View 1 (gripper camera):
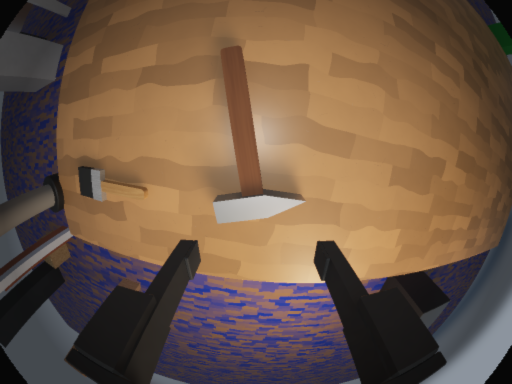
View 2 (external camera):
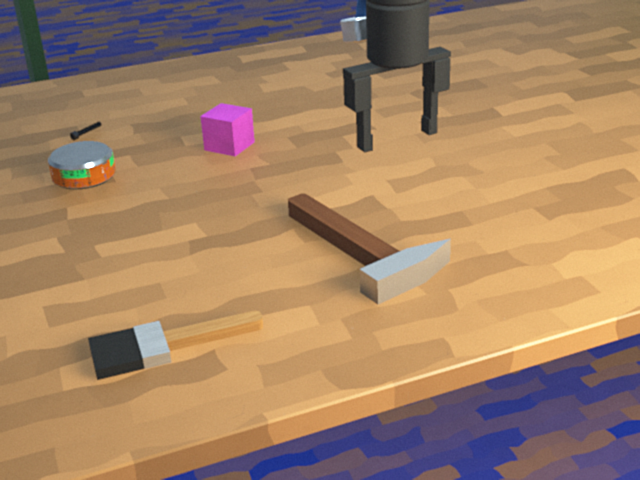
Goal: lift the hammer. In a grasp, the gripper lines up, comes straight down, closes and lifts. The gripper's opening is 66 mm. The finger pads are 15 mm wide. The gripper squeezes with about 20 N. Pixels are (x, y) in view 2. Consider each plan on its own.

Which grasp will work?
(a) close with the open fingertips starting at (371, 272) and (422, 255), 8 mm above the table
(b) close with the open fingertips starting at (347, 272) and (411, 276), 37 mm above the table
(a)
